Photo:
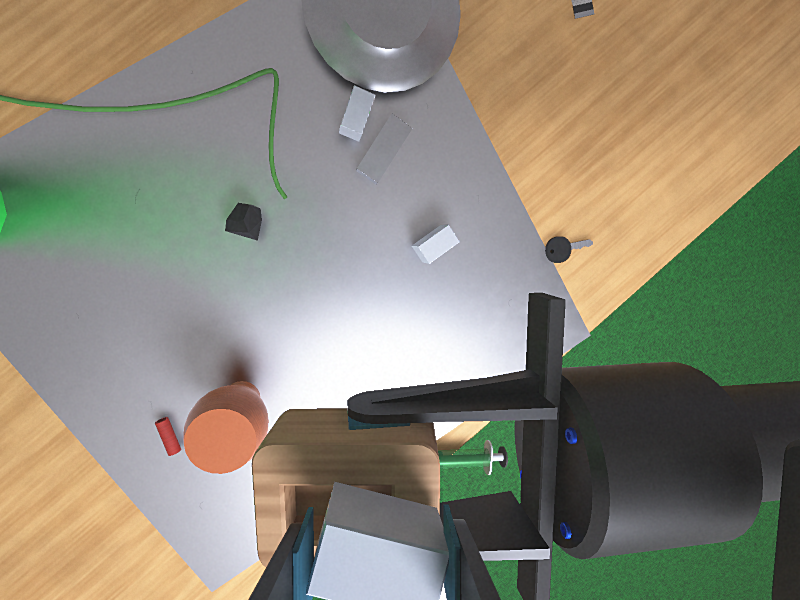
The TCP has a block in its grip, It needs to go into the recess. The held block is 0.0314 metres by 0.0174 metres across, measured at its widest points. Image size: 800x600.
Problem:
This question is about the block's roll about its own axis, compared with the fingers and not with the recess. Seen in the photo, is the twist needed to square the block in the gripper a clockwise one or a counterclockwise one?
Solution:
It's a counterclockwise twist.
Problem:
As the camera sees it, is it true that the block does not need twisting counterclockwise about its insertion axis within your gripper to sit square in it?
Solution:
No
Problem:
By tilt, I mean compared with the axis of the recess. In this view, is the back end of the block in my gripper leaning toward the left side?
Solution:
No
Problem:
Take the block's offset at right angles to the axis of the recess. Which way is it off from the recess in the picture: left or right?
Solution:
Right
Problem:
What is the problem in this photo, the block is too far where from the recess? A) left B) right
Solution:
B
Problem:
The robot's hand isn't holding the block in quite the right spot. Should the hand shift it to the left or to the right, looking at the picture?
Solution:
It should shift it to the left.
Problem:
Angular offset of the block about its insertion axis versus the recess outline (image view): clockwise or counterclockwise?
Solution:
clockwise
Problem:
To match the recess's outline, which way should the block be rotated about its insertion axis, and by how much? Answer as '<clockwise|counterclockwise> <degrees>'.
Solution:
counterclockwise 16
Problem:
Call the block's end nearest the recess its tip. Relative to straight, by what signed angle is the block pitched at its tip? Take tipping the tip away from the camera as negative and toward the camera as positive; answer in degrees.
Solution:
-12°
